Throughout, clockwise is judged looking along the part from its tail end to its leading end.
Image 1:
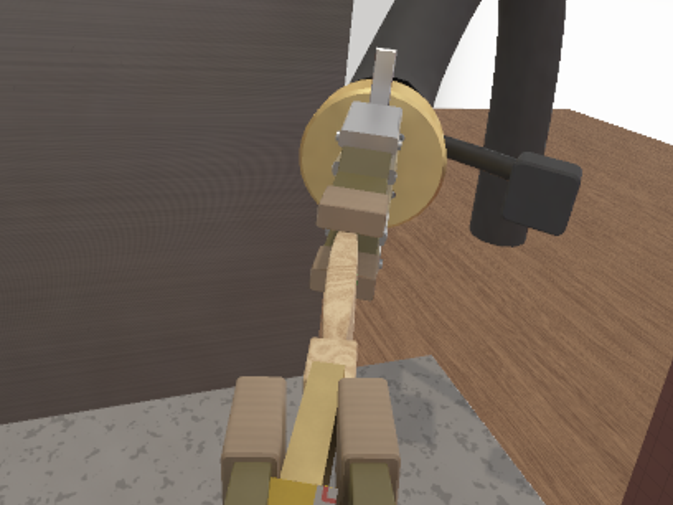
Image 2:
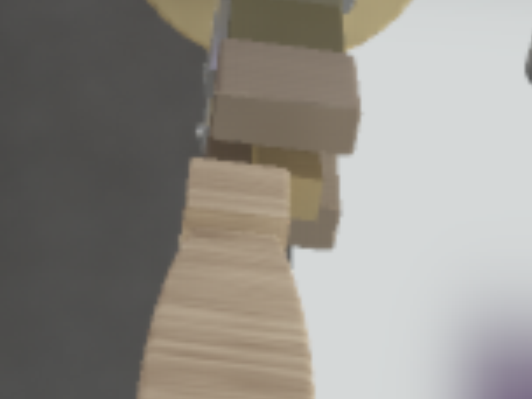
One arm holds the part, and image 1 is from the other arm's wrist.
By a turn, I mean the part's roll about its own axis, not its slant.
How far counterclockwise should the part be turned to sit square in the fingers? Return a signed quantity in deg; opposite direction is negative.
4
